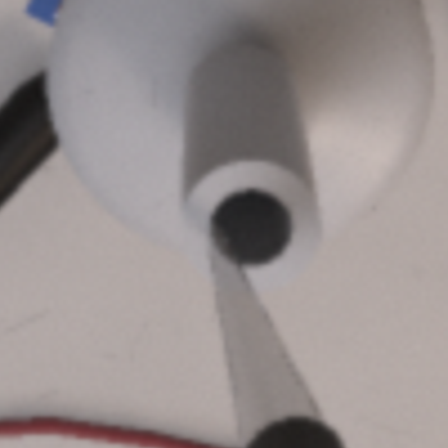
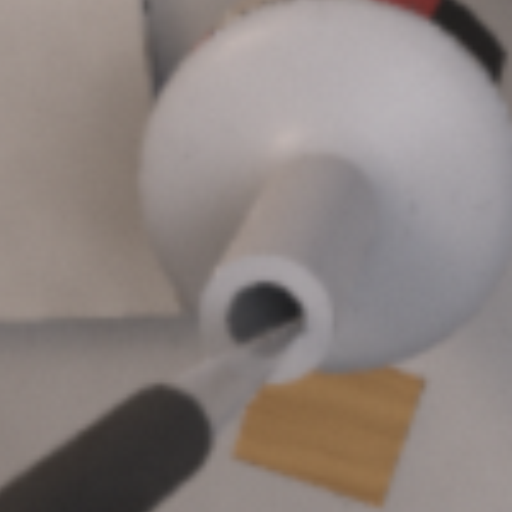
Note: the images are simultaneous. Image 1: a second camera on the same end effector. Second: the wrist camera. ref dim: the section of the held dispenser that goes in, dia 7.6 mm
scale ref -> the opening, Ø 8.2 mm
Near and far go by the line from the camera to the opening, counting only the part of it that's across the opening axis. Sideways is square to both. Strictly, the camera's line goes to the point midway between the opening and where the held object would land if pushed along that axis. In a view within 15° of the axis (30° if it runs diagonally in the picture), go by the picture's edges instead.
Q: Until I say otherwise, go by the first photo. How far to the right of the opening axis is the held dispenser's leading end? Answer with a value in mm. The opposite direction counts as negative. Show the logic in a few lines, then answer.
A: Tip at (212, 229), opening at (251, 228)
Gap along the axis ≈ 0.3 mm
Pushed straight in, it lands at (212, 228)
Its miss has a component of 38.7 px to the left
Scale that way ≈ 10.23 px/mm
Offset = 38.7 / 10.23 = 3.8 mm
Answer: -3.8

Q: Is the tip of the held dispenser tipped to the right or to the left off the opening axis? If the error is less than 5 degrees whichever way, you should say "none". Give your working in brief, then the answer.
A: Tip at (212, 229)
30 mm back along its center line: (264, 381)
If it were straight, that would be at (214, 355)
The difference has a component of 49.0 px to the right
At about 11.95 px/mm, that's 49.0 / 11.95 = 4.1 mm
Its rear end leans asin(4.1 / 30) = 8° that way, so its tip points to the left
Answer: Left

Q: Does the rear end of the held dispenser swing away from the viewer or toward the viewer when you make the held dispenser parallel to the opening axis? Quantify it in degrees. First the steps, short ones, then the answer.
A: If it were straight, the held dispenser would be seen about 21° from end-on
It's seen about 27° from end-on
Its rear end leans 27 - 21 = 6° away from the viewer, so its tip points toward the viewer
Answer: Toward, 6 degrees

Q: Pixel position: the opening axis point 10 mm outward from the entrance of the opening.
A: (253, 265)

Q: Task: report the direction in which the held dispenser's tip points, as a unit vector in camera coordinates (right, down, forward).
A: [-0.21, -0.35, 0.91]

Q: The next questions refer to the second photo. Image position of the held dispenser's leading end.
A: (302, 324)

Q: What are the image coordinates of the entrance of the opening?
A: (265, 320)

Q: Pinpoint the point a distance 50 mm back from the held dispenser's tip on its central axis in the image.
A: (136, 455)

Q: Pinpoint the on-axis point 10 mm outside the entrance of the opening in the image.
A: (250, 352)

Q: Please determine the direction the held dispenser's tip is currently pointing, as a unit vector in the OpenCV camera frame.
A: [0.23, -0.08, 0.97]

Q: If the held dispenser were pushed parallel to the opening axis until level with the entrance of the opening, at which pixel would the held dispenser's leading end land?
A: (302, 323)
